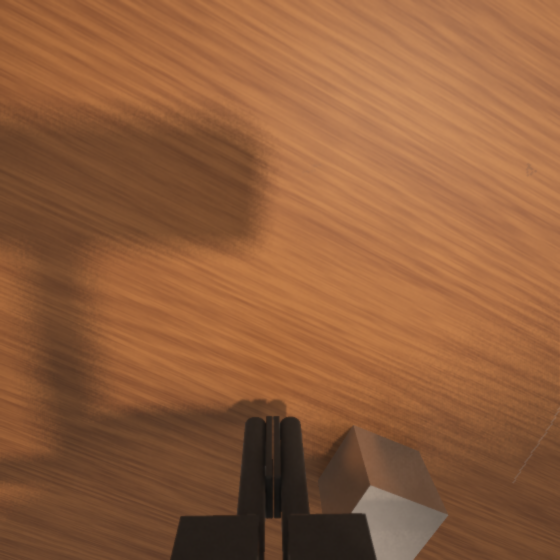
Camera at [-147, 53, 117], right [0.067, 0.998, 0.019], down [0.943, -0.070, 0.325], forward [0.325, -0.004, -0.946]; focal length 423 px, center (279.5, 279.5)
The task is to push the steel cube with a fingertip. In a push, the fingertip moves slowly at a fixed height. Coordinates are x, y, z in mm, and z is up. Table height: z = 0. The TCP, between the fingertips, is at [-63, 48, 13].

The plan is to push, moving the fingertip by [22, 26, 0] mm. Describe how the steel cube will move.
It slides along with almost no turn.

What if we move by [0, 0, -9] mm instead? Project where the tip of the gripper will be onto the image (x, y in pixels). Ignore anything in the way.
[272, 414]

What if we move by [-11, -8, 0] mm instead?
[244, 405]

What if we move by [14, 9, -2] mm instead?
[306, 465]

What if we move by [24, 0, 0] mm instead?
[278, 496]

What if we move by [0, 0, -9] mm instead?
[272, 415]
